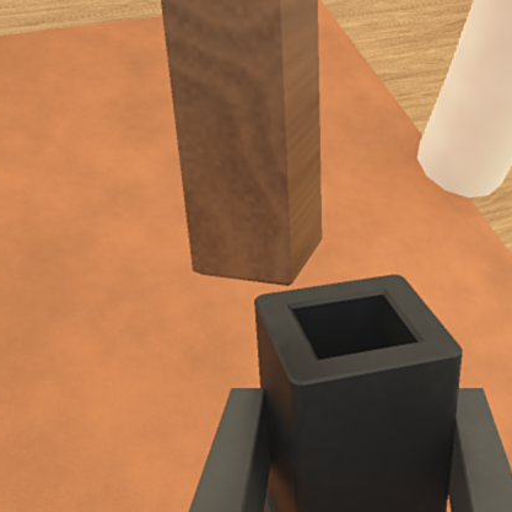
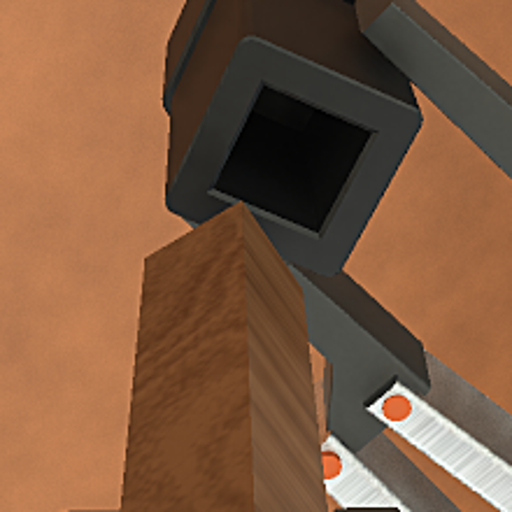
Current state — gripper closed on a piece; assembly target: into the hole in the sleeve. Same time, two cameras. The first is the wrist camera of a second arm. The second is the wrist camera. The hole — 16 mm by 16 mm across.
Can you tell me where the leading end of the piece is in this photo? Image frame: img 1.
[260, 260]

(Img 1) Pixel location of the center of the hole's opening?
[353, 321]

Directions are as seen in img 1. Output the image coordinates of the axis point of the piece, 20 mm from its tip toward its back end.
[251, 129]

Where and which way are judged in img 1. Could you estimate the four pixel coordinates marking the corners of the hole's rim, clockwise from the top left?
[291, 305], [383, 290], [419, 339], [318, 357]

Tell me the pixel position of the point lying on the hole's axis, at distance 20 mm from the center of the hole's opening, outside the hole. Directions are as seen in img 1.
[354, 203]

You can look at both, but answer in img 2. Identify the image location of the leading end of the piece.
[224, 270]

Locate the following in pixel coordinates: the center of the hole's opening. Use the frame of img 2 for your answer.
[291, 162]

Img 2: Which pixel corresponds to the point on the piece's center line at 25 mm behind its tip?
[225, 362]

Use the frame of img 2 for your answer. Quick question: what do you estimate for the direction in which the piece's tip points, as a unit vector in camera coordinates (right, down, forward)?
[0.03, -0.50, 0.86]

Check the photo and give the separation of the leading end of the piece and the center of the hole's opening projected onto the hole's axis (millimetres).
11.1

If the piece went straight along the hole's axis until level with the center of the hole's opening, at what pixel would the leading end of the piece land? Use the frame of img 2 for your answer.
[223, 236]

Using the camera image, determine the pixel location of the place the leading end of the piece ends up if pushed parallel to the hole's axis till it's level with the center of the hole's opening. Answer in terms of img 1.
[264, 323]

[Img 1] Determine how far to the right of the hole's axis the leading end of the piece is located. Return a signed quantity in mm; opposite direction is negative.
-14.1

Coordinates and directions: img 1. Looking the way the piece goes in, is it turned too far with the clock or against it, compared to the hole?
With it
